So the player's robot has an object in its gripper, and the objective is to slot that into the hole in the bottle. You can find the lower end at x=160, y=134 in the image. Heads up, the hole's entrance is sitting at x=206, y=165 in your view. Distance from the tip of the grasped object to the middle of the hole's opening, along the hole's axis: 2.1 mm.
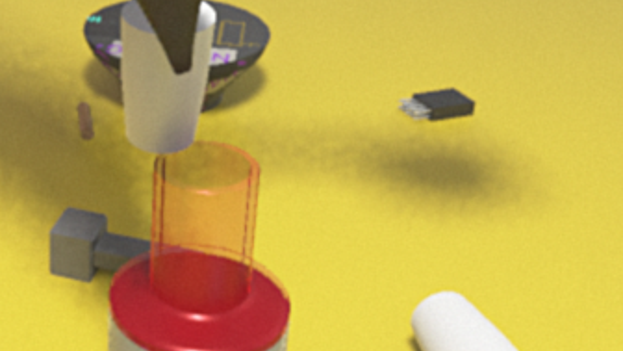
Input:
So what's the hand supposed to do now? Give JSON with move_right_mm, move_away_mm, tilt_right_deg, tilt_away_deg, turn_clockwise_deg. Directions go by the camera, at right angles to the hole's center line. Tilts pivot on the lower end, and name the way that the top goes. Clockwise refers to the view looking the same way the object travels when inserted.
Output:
{"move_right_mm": 14.7, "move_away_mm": -14.2, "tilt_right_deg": -2, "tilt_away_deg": 6, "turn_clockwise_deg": 0}
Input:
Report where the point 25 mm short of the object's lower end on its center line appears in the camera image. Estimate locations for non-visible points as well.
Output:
x=164, y=65
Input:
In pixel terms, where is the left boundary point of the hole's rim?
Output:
x=162, y=162
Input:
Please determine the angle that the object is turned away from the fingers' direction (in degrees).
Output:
14 degrees
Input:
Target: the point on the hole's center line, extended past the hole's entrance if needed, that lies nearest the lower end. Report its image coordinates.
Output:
x=207, y=158
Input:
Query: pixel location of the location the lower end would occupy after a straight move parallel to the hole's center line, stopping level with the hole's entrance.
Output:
x=160, y=140
